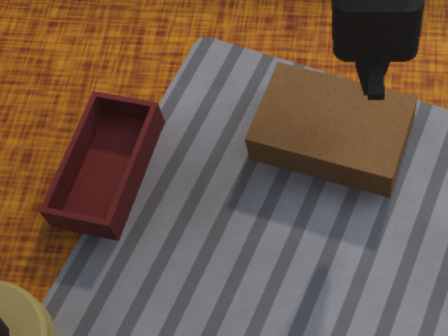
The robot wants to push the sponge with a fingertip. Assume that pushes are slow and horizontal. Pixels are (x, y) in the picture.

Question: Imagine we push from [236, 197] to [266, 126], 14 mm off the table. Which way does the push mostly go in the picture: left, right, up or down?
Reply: up

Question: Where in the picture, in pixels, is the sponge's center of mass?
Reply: [332, 128]

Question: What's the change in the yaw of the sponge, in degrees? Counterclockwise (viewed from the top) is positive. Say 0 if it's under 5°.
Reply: -22
